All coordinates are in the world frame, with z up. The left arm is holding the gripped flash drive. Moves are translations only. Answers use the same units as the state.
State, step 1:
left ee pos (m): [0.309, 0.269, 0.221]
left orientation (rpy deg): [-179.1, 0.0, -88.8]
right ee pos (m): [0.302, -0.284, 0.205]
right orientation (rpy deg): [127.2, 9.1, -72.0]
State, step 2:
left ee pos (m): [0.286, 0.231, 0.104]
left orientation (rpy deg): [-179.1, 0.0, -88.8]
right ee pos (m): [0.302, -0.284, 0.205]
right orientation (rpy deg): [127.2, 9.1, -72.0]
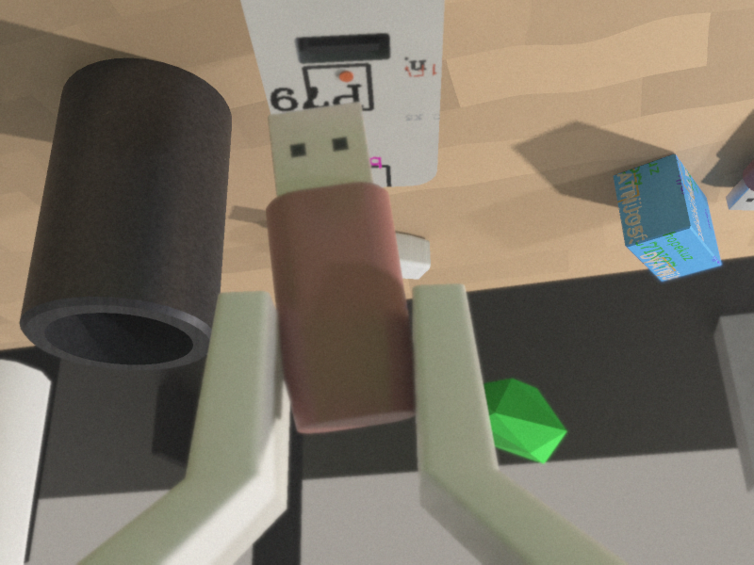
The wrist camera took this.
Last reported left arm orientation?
[-179.1, 0.0, -88.8]

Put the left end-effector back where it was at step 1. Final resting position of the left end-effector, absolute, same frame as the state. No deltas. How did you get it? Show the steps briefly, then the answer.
Now at [0.286, 0.231, 0.104]
Move by [0.023, 0.038, 0.117]
x: 0.286 + 0.023 = 0.309
y: 0.231 + 0.038 = 0.269
z: 0.104 + 0.117 = 0.221
Answer: [0.309, 0.269, 0.221]

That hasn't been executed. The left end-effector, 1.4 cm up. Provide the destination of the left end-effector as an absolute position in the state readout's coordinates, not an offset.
[0.286, 0.231, 0.118]

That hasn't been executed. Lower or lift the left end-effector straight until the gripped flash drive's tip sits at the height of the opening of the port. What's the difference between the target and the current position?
[0.000, 0.000, -0.011]
